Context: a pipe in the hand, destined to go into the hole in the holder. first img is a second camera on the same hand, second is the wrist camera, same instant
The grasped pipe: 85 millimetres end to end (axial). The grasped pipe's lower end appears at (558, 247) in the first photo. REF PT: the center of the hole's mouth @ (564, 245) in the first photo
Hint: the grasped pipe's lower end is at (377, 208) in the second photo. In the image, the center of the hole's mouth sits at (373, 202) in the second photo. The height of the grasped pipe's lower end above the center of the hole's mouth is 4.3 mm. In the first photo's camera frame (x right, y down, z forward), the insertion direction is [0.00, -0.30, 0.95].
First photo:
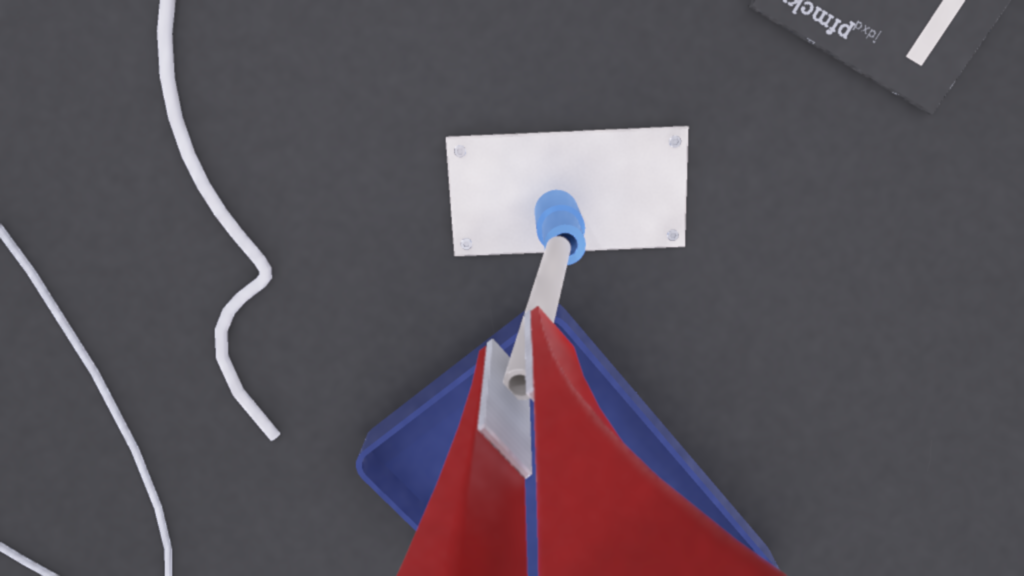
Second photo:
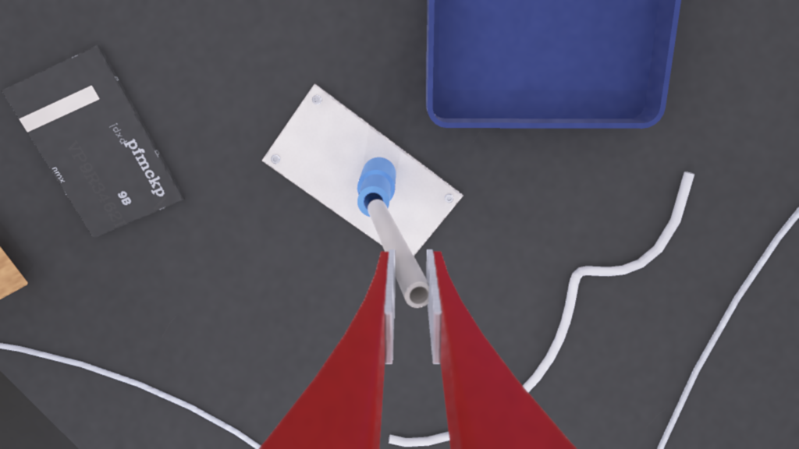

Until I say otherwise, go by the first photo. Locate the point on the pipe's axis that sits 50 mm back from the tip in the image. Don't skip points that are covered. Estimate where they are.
(540, 314)
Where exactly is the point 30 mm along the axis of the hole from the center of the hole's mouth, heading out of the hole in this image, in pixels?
(571, 270)
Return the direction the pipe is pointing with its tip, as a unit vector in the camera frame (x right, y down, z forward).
[0.15, -0.40, 0.90]
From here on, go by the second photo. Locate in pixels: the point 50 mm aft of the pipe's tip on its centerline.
(397, 250)
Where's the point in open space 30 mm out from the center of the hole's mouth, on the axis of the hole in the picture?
(369, 223)
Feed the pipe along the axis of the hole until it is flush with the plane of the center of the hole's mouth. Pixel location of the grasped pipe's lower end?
(377, 205)
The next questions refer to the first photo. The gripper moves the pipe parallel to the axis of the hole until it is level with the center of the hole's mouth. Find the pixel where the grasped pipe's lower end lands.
(557, 244)
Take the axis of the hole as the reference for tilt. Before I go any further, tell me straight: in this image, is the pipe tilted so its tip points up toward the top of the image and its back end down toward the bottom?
Yes
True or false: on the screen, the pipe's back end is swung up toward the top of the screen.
False
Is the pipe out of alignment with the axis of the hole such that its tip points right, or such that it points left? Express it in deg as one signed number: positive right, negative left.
9
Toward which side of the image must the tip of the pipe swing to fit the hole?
Left
